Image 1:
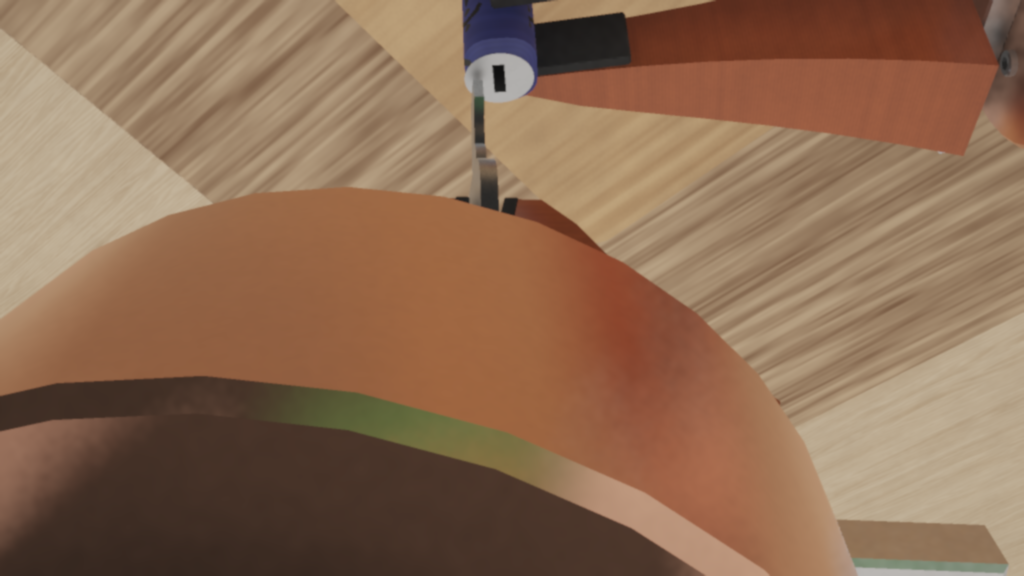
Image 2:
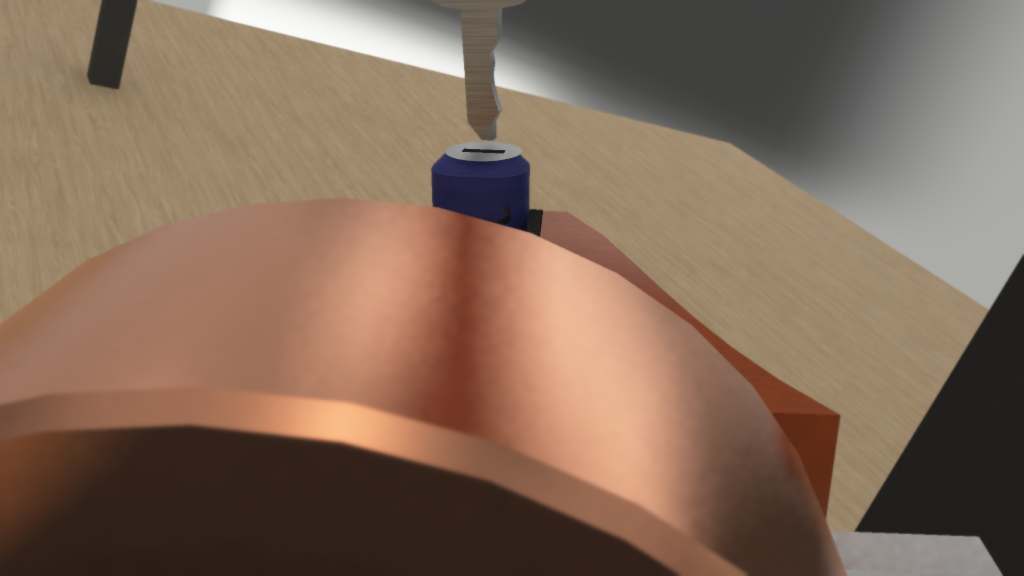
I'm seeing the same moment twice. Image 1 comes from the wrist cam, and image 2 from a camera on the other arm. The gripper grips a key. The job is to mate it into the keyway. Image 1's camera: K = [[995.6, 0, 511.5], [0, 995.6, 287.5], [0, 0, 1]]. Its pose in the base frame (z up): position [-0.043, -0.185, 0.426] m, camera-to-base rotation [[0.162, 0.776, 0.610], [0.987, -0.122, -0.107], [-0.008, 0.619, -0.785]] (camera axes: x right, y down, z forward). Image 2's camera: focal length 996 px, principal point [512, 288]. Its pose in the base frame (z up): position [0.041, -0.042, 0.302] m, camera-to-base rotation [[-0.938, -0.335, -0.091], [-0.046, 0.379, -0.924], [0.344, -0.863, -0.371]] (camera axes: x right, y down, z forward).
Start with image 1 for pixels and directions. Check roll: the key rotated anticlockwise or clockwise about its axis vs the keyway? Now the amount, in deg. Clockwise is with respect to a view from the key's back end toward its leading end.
Clockwise, 10°

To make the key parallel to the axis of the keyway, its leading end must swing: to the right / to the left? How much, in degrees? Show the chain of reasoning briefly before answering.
Leading end at [477, 83]
20 mm back along its center line: [479, 173]
If it were straight, that would be at [480, 170]
The difference has a component of 1.6 px to the left
At about 5.82 px/mm, that's 1.6 / 5.82 = 0.3 mm
Its back end leans asin(0.3 / 20) = 1° that way, so its leading end points to the right
Final answer: Left, 1°

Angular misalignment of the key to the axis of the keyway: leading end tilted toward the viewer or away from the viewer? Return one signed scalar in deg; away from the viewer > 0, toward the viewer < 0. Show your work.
If it were straight, the key would be seen about 47° from end-on
It's seen about 49° from end-on
Its back end leans 49 - 47 = 2° away from the viewer, so its leading end points toward the viewer
Final answer: -2

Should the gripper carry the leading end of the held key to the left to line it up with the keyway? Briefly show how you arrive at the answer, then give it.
Leading end at [477, 83], keyway at [499, 78]
Gap along the axis ≈ 1.1 mm
Pushed straight in, it lands at [477, 79]
Its miss has a component of 22.0 px to the left
Scale that way ≈ 5.48 px/mm
Offset = 22.0 / 5.48 = 4.0 mm
Final answer: No

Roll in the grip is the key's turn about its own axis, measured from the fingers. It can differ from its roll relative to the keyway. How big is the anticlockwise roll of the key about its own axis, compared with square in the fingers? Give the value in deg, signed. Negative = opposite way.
-10
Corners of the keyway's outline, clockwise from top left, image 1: [492, 65], [504, 64], [506, 91], [494, 92]
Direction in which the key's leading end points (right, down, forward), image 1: [-0.04, -0.87, 0.48]
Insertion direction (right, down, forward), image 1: [-0.05, -0.85, 0.53]
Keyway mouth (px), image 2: [483, 151]
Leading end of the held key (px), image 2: [489, 139]
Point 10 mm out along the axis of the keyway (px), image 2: [482, 90]
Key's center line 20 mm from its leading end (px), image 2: [482, 16]
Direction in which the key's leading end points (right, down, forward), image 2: [0.05, 0.93, 0.36]
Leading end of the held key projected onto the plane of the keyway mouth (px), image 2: [489, 145]

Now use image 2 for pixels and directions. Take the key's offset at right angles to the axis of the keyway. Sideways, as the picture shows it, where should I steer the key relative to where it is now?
Further left

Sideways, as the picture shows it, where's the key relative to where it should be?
Too far right
